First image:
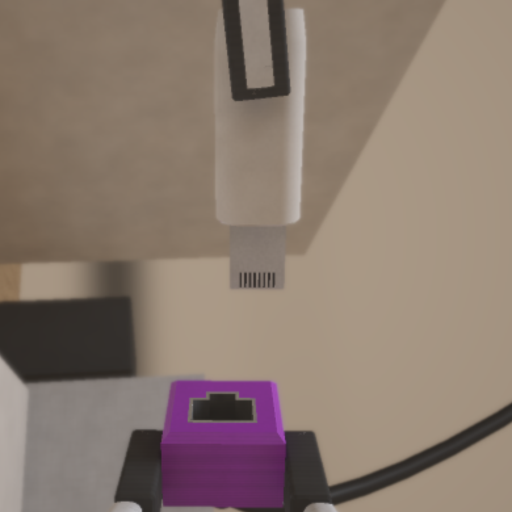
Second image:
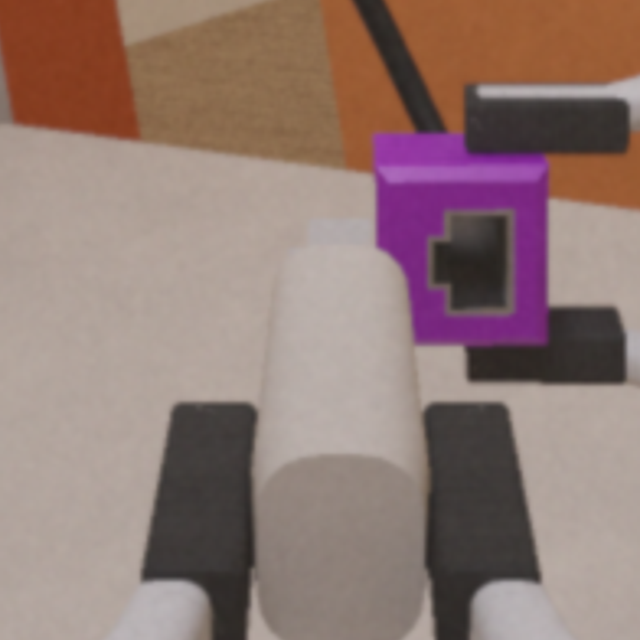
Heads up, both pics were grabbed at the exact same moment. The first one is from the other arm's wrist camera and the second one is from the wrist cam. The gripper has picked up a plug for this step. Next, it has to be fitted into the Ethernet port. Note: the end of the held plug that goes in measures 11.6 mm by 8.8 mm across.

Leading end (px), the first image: x=256, y=283
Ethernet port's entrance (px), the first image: x=222, y=410
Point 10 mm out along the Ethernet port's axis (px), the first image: x=222, y=365
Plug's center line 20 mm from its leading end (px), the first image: x=257, y=194
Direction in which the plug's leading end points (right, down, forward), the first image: [0.00, 0.95, 0.31]
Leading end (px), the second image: x=339, y=268
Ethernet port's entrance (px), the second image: x=479, y=262
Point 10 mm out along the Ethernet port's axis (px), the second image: x=486, y=293
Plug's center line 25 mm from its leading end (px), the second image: x=340, y=369
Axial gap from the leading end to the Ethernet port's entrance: 20.3 mm
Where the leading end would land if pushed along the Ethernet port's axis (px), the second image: x=340, y=208
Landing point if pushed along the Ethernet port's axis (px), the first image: x=254, y=366
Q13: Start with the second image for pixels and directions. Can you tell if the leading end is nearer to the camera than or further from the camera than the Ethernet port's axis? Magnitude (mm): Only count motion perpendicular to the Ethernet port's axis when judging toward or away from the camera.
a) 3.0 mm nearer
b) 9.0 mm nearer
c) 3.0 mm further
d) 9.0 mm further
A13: b
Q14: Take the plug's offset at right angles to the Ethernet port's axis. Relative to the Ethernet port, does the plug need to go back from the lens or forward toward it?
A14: Back from the lens, 9.0 mm.
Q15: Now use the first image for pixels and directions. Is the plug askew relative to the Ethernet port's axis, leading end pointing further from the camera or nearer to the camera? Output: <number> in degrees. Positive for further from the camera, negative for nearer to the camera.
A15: 0
